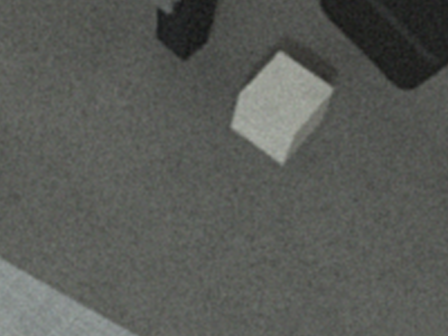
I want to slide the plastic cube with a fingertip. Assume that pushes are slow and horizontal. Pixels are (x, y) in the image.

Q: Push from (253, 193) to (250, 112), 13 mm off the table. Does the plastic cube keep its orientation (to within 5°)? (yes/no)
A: no
